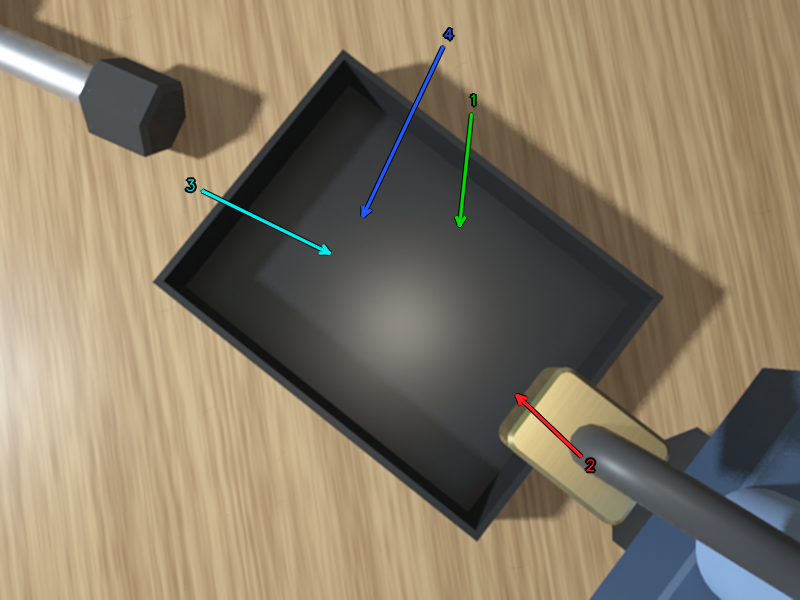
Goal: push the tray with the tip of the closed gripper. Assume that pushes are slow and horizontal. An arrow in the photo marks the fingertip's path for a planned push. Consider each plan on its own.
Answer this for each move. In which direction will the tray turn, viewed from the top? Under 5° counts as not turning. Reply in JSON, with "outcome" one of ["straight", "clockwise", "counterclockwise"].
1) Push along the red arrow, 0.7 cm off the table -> {"outcome": "straight"}
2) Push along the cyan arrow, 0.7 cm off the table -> {"outcome": "straight"}
